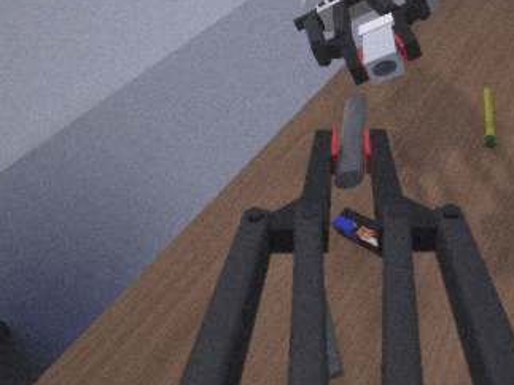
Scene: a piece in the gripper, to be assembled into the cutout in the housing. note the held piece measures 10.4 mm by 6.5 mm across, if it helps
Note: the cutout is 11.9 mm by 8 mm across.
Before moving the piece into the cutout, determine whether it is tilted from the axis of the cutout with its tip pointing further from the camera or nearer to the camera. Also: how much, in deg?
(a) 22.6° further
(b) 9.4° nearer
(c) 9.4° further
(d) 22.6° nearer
c
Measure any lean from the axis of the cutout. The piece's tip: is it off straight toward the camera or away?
Away, by 9.4°.
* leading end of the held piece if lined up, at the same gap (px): (384, 70)
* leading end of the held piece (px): (356, 101)
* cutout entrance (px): (384, 68)
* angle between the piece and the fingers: 6.5°
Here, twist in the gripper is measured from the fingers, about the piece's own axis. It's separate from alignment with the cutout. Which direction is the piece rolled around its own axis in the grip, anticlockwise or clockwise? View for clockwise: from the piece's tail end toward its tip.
anticlockwise
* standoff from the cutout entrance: 0.2 cm
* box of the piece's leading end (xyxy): [345, 94, 366, 108]
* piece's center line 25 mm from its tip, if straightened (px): (355, 130)
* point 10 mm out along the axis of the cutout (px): (385, 78)
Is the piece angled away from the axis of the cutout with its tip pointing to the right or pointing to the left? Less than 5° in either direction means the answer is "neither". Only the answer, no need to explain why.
neither
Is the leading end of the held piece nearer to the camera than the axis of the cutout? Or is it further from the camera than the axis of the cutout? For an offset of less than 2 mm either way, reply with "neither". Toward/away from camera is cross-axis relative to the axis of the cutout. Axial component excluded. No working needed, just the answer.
further
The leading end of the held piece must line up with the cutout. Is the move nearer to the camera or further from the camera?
nearer
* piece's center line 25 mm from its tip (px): (354, 122)
